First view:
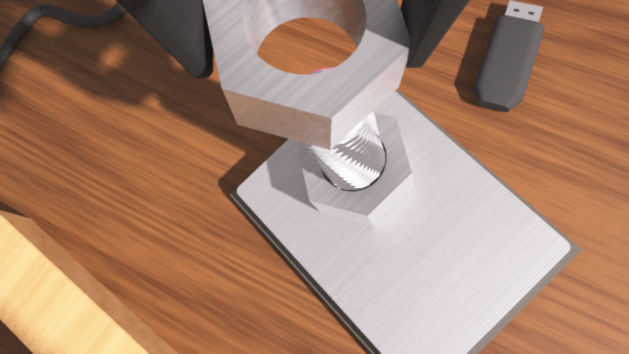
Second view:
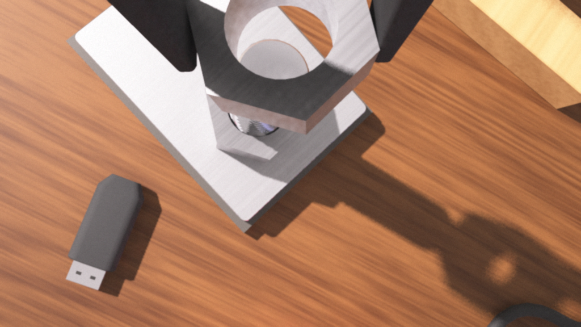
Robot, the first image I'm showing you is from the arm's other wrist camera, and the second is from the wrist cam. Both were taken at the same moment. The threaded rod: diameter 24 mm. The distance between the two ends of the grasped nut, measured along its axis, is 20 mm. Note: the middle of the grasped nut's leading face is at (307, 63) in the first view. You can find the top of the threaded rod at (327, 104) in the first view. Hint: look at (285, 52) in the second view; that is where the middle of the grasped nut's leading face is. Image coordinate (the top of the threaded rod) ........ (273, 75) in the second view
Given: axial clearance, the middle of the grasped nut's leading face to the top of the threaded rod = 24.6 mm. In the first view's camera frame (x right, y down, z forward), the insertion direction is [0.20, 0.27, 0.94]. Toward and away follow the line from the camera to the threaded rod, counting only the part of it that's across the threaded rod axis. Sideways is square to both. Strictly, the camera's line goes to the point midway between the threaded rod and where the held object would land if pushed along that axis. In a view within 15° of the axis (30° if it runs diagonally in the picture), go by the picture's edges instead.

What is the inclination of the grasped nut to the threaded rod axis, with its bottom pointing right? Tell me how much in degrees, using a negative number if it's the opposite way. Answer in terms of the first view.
-10

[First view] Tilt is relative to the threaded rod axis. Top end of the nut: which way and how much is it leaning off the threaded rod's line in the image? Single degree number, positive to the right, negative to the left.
10°

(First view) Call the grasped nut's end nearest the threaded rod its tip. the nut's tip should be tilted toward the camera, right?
yes
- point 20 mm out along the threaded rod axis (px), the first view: (312, 72)
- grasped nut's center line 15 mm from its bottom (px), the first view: (305, 31)
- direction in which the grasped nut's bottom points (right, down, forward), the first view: [0.01, 0.26, 0.97]
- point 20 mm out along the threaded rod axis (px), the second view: (282, 57)
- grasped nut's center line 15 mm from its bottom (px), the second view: (282, 31)
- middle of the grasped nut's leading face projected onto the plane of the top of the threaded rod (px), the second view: (273, 75)
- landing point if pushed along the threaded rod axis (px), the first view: (326, 104)

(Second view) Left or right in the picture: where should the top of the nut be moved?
Right
